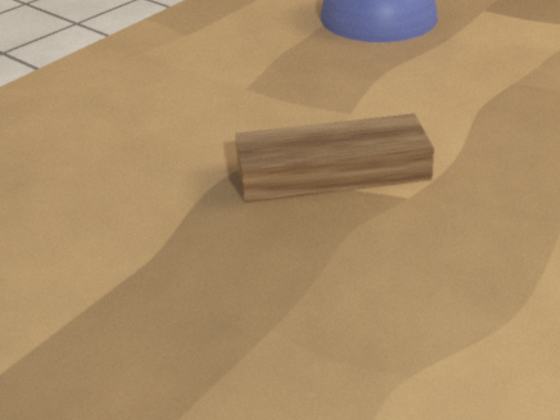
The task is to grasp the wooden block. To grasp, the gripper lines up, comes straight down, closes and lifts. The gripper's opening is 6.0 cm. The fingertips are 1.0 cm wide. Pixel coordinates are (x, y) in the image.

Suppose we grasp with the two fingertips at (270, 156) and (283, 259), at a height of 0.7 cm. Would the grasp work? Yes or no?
No
